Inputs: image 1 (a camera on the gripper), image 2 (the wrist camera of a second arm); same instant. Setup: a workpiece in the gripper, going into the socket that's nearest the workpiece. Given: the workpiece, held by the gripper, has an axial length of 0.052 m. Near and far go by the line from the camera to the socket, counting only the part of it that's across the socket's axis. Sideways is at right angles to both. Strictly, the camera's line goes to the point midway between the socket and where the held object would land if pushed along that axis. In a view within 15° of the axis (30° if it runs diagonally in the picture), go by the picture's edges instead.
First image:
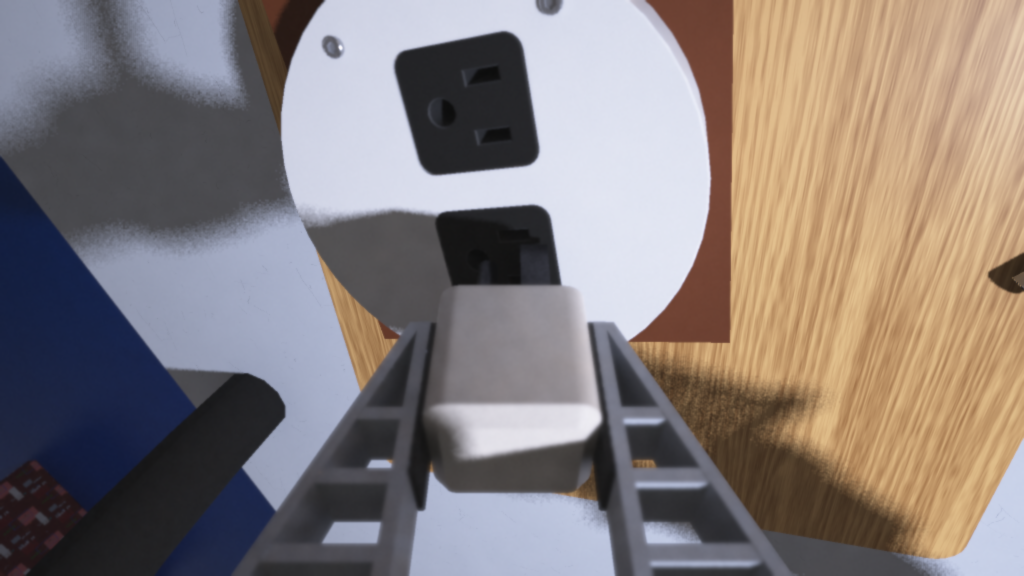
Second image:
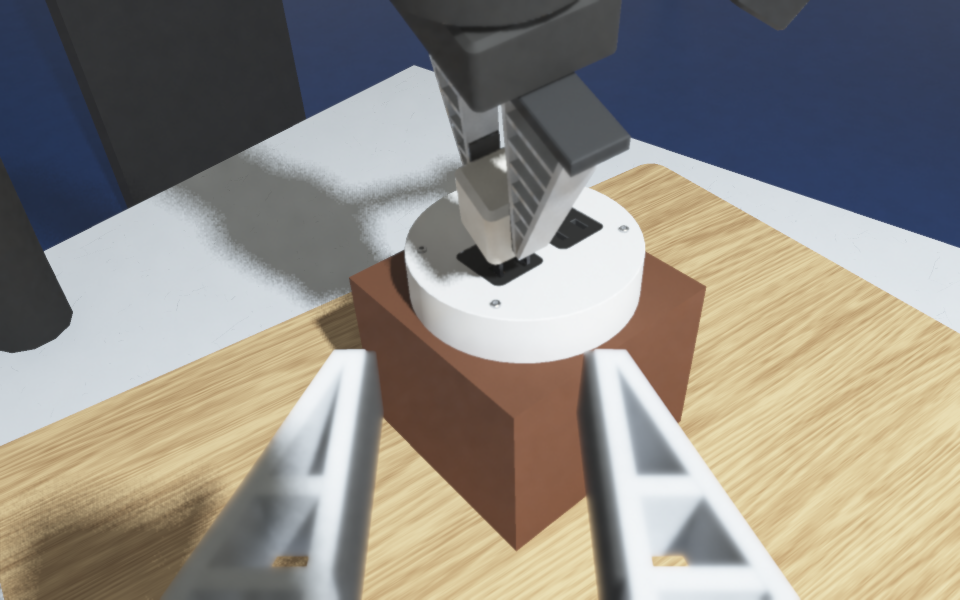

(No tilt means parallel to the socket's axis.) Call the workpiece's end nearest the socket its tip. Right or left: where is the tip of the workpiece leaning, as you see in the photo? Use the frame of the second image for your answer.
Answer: right

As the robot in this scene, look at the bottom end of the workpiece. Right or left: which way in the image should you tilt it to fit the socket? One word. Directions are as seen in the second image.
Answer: left

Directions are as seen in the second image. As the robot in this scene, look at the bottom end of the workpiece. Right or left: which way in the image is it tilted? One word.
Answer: right

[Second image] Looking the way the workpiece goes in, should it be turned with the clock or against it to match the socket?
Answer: Against it

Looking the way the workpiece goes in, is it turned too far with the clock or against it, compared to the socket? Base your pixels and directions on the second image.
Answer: With it

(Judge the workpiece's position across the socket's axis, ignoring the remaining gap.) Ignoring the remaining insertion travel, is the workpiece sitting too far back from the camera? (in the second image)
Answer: No.

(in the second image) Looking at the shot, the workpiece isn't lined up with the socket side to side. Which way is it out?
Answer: Right

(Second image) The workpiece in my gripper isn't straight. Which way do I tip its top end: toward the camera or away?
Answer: Away from the camera.
